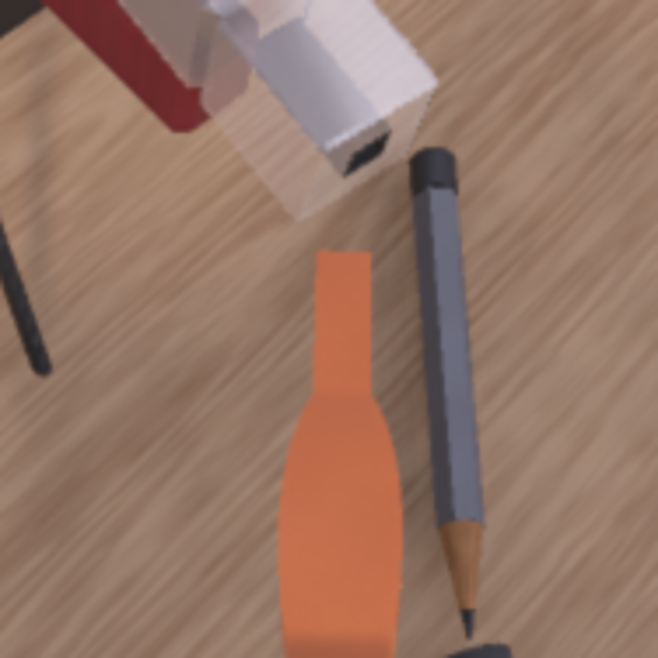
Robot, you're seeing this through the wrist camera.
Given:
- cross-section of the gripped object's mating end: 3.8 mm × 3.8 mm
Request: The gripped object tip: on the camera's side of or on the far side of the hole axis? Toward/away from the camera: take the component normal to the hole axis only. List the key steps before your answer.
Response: Tip at x=343, y=268, hole at x=367, y=154
Gap along the axis ≈ 11.3 mm
Pushed straight in, it lands at x=247, y=148
Its miss has a component of 81.9 px towards the camera
Scale that way ≈ 4.03 px/mm
Offset = 81.9 / 4.03 = 20.3 mm
Final answer: Camera's side
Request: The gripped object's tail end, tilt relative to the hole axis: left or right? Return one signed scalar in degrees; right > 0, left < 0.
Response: -28
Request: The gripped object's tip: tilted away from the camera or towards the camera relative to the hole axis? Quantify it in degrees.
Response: 34° away
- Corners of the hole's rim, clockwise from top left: x=352, y=153, x=392, y=129, x=382, y=155, x=343, y=179
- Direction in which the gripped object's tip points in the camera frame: [0.02, -0.82, 0.57]
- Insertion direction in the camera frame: [-0.61, -0.77, 0.18]
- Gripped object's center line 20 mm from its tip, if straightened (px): x=522, y=491
